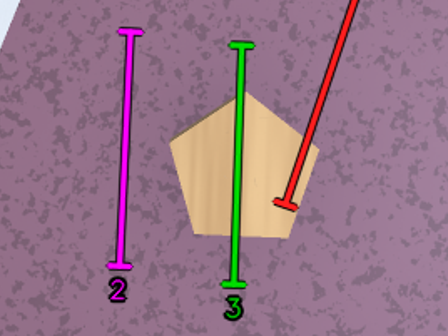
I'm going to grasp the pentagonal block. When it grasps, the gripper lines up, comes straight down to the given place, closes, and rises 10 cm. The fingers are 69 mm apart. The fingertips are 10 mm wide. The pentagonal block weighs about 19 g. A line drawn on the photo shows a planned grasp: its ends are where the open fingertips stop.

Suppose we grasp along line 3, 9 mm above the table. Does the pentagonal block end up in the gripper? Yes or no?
Yes
